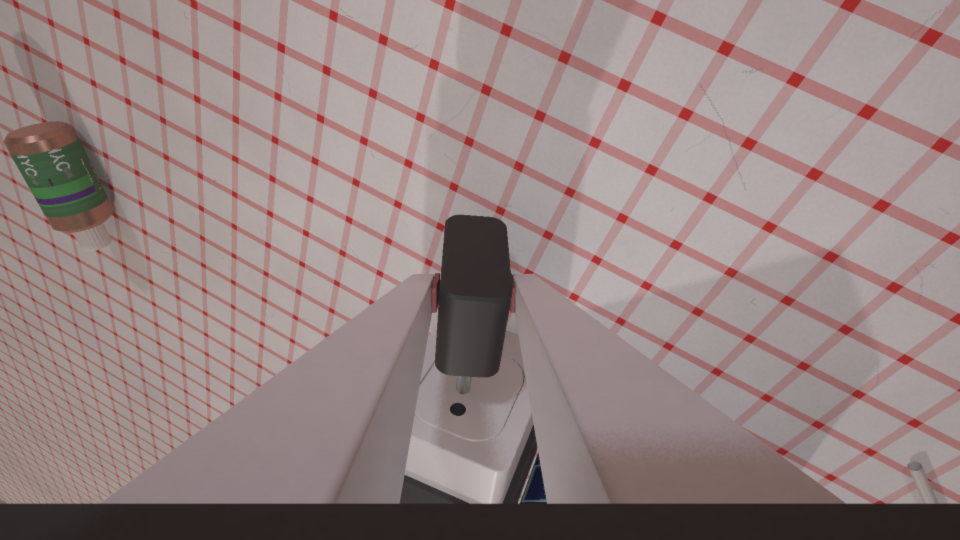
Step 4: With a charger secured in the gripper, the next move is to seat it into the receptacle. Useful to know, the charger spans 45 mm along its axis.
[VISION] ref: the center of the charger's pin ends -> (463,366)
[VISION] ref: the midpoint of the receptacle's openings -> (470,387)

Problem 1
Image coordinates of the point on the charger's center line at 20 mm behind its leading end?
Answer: (468,319)
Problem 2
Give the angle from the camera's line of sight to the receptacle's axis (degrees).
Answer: 41
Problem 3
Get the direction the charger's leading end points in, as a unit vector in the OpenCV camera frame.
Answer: [-0.09, 0.80, 0.59]
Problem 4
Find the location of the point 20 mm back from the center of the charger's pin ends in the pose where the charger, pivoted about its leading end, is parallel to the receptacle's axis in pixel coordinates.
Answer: (468,319)
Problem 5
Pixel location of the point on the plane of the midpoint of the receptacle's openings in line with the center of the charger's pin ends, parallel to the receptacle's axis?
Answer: (462,374)
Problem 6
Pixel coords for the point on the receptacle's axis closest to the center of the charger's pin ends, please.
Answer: (471,379)
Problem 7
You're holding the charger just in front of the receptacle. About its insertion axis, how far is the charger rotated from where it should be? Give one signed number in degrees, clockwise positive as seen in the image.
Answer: -22°
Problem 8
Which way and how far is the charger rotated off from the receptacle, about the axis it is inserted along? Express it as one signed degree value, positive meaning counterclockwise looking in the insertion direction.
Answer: +22°
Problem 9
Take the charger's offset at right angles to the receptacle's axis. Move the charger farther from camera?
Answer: No
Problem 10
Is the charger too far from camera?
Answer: Yes
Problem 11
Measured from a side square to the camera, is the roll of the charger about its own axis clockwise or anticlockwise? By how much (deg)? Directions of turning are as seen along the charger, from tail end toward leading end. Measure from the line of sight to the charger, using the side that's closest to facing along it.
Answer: 4 degrees anticlockwise
